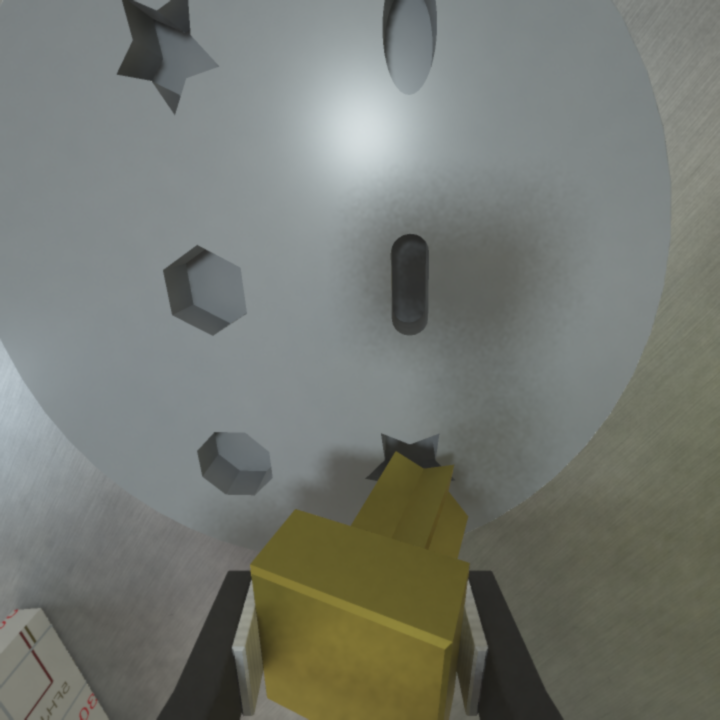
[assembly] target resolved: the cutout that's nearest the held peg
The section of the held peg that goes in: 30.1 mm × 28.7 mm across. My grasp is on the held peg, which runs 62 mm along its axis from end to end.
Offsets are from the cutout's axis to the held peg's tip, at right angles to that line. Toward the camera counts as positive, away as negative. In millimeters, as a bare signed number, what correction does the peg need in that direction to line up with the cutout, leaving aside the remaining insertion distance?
3.3
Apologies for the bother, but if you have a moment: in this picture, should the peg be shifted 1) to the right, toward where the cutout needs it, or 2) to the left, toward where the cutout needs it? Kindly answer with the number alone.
2
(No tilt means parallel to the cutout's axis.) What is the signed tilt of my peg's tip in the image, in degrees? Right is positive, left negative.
18°
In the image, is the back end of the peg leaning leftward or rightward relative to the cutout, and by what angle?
Leftward, 18°
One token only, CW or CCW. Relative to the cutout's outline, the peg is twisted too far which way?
CW
